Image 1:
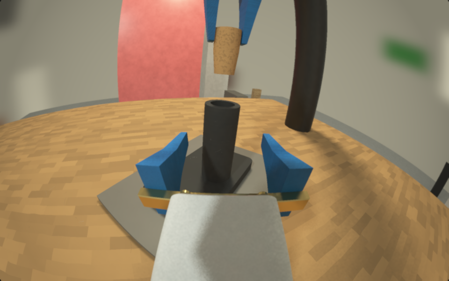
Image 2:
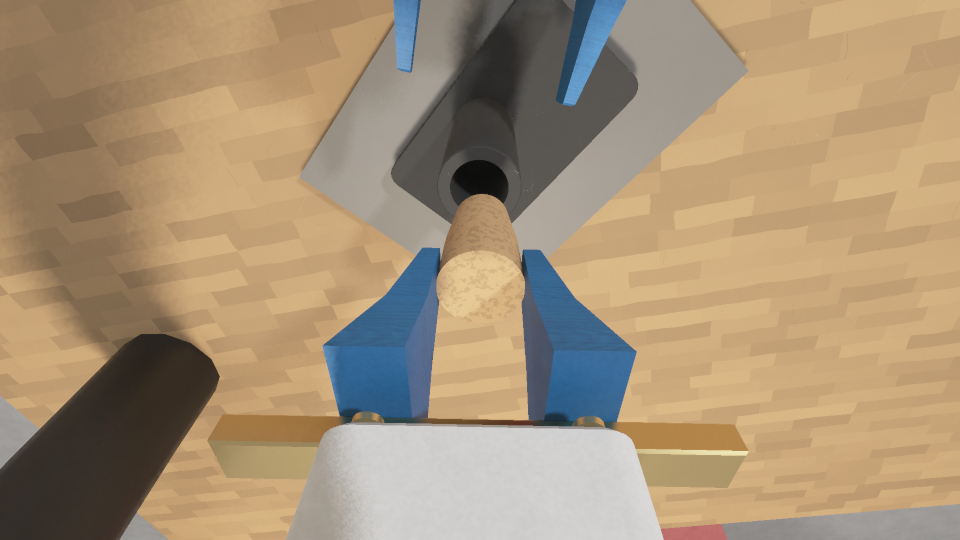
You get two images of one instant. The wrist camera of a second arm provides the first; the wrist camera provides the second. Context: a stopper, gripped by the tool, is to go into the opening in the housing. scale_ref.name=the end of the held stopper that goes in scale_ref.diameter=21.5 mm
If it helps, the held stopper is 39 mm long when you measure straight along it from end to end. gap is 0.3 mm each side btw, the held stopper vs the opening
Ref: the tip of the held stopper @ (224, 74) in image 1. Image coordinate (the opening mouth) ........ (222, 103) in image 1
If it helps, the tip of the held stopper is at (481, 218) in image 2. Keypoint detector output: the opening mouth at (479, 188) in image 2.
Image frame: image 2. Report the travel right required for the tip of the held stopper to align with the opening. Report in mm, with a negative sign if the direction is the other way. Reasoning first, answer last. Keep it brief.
Tip at (481, 218), opening at (479, 188)
Gap along the axis ≈ 26.5 mm
Pushed straight in, it lands at (483, 186)
Its miss has a component of 4.0 px right
Scale that way ≈ 2.65 px/mm
Offset = 4.0 / 2.65 = 1.5 mm
Answer: -1.5
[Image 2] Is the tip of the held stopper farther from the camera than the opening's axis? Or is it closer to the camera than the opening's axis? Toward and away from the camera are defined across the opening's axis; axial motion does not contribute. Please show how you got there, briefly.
Image 2: tip at (481, 218), opening at (479, 188)
Image 1: tip at (224, 74), opening at (222, 103)
Let g be the gap along the axis, d the offset away from image 2's camera, and s the offset to the right in image 2
s ≈ 1.5 mm
In image 2 it looks 9.6 mm out along the axis: 0.39 g + 0.92 d - 0.01 s = 9.6
In image 1 it looks 25.6 mm out along the axis: 0.97 g + 0.23 d - 0.04 s = 25.6
Solving: g = 26.7 mm, d = -0.8 mm
Answer: closer
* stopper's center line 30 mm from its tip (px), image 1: (227, 39)
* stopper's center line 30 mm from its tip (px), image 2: (480, 268)
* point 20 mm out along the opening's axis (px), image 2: (477, 211)
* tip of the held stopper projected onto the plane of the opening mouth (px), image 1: (221, 103)
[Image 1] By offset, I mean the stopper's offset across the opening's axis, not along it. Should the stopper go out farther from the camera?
Yes
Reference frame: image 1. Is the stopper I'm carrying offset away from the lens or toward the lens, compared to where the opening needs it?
It's offset toward the lens.
